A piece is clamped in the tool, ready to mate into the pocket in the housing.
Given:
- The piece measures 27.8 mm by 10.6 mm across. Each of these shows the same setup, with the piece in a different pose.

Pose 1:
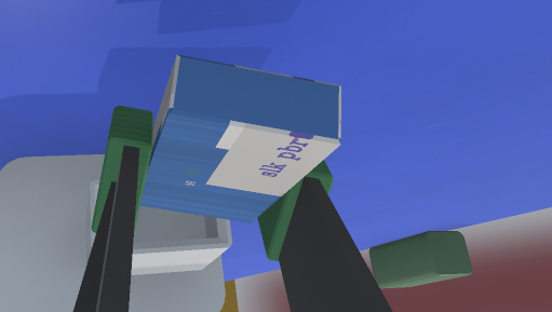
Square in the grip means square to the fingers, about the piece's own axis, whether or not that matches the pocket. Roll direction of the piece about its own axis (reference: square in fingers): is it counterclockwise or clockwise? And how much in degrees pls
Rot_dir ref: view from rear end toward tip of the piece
0°

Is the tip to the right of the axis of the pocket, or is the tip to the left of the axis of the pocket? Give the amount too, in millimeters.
5.4 mm right

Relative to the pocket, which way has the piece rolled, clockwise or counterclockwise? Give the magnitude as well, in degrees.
12° clockwise

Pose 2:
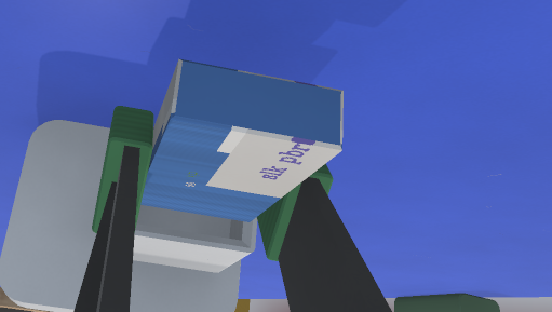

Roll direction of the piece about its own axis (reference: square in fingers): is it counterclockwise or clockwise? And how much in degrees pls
0°

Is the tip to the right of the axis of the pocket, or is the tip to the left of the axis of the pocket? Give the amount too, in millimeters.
0.0 mm

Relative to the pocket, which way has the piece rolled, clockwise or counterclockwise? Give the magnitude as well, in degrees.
0°

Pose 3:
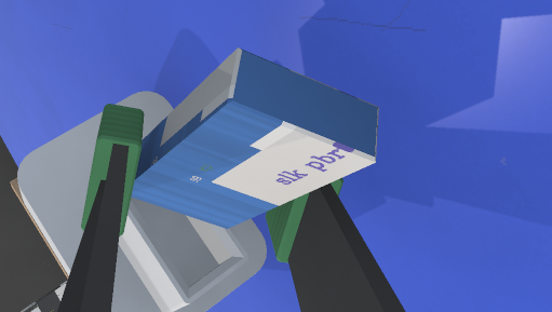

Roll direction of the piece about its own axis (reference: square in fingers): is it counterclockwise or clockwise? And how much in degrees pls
5° clockwise

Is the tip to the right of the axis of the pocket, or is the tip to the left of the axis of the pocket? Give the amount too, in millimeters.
2.3 mm left

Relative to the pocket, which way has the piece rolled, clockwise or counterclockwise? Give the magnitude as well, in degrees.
42° counterclockwise

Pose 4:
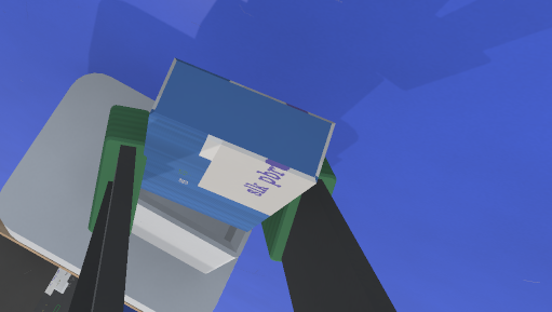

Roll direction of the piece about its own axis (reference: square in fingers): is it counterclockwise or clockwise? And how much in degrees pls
14° clockwise

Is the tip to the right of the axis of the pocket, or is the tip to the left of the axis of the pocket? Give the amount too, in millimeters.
2.1 mm right

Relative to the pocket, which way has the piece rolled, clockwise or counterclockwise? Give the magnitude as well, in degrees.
6° counterclockwise

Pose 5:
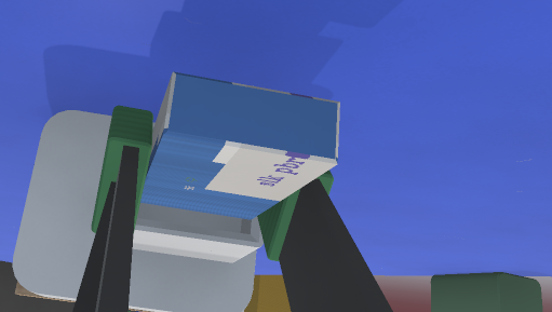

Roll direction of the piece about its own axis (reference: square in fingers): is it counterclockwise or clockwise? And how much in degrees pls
0°

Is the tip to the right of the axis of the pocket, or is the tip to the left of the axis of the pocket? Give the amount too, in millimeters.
0.1 mm left

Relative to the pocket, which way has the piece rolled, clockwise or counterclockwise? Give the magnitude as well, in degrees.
0°

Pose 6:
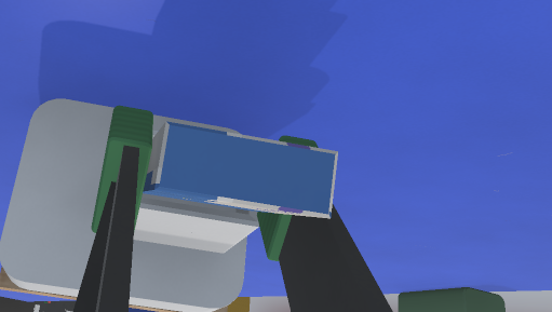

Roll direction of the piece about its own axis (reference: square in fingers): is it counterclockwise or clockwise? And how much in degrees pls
0°

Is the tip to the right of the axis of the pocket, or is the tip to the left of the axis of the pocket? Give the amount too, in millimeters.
0.3 mm right

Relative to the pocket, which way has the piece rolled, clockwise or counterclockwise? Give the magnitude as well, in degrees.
0°

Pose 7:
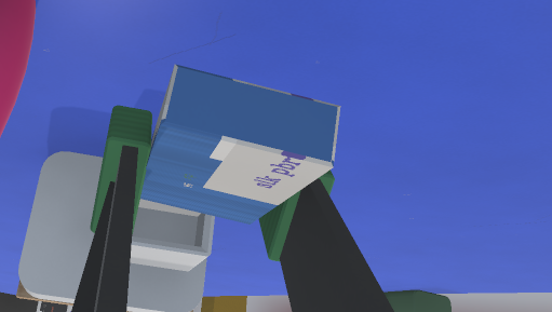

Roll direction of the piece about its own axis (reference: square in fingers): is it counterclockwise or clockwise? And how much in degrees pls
4° clockwise

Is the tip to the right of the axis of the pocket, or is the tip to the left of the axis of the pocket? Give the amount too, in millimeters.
0.3 mm left

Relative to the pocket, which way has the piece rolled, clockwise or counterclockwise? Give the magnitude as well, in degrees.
4° clockwise

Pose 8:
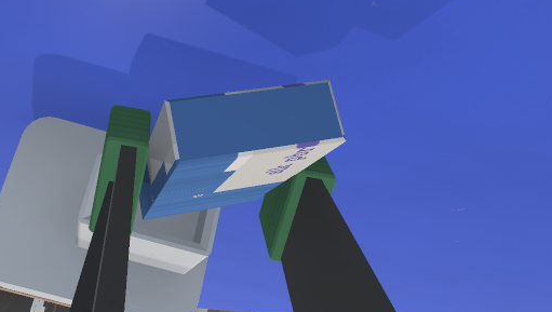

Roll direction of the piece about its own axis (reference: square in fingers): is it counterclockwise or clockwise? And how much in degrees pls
18° counterclockwise

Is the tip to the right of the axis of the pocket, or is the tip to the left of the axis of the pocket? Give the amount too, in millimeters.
7.1 mm right

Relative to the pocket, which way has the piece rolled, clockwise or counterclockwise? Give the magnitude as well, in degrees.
24° counterclockwise
